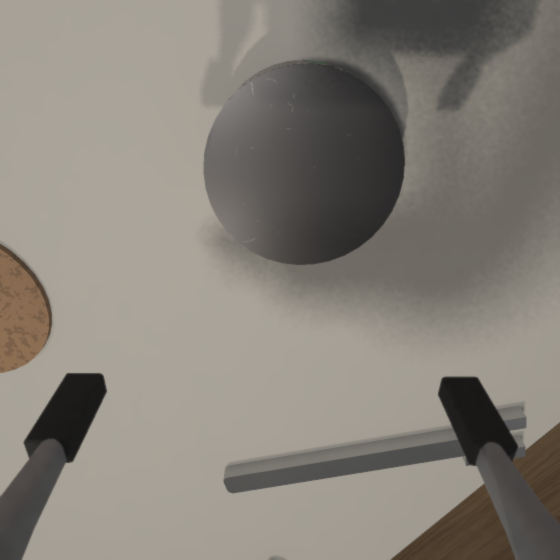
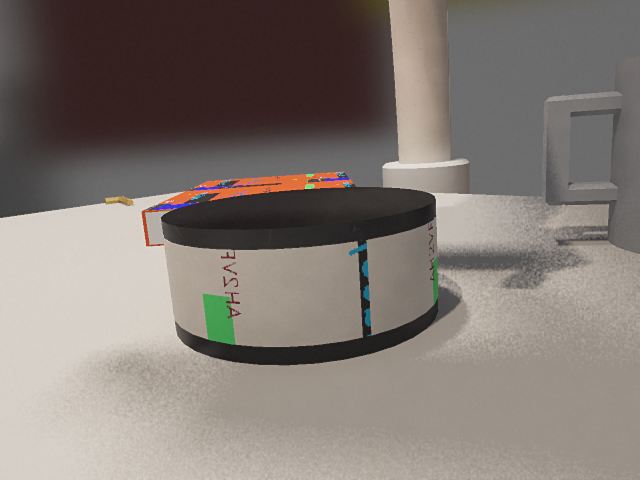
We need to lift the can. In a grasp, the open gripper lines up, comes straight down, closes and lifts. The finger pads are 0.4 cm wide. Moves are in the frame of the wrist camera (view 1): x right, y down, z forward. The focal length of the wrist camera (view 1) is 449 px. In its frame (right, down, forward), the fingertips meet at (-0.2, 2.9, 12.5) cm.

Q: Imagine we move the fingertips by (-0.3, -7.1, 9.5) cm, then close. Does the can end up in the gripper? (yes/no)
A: no
